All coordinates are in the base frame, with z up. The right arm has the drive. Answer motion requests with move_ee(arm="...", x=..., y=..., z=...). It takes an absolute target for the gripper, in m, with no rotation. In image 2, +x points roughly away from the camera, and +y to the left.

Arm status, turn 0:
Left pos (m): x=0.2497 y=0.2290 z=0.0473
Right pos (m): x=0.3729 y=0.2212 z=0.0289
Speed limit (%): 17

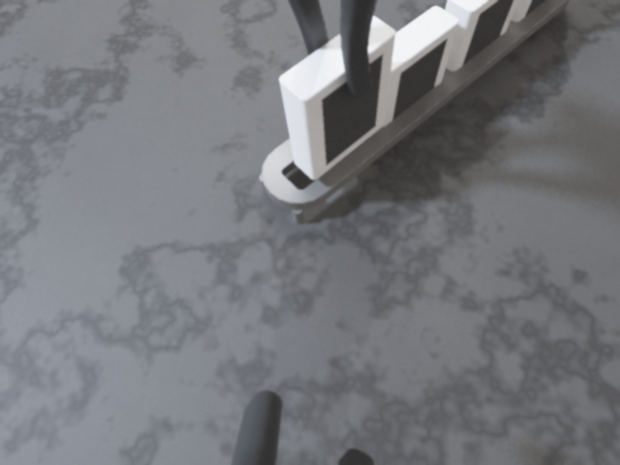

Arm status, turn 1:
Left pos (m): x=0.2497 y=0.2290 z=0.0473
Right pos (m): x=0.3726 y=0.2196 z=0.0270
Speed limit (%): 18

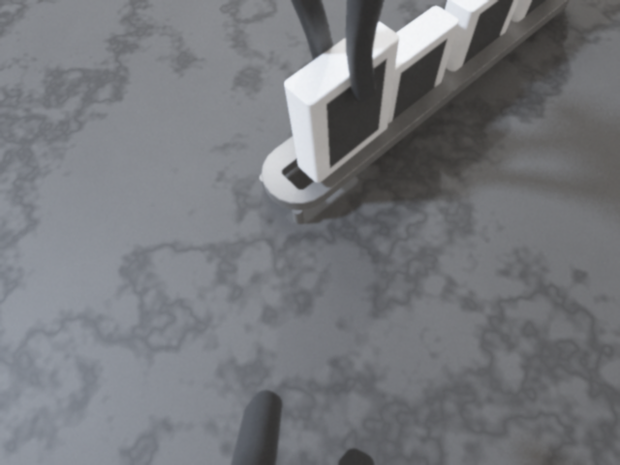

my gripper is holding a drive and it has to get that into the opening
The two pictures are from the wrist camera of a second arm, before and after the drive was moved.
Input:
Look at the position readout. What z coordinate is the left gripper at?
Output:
0.0473
